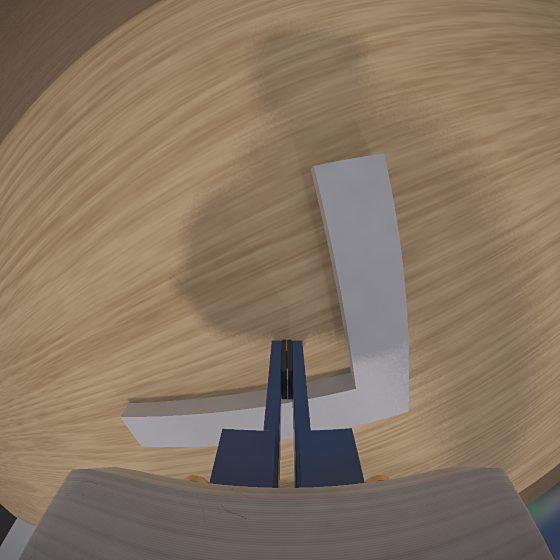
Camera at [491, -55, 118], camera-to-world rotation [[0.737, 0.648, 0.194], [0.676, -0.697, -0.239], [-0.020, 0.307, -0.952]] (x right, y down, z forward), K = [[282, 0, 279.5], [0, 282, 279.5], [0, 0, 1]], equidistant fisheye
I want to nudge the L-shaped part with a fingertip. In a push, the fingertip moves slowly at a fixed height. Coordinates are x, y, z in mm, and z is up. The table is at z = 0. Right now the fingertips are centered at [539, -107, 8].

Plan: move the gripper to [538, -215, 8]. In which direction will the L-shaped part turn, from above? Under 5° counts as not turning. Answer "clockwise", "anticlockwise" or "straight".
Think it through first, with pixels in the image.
The push goes from [286, 353] to [171, 446].
In the image, it goes mostly left.
The center of mass is at [292, 376].
The push's line passes above the center of mass.
Pushing left, above the center of mass, turns it counterclockwise.
Answer: anticlockwise
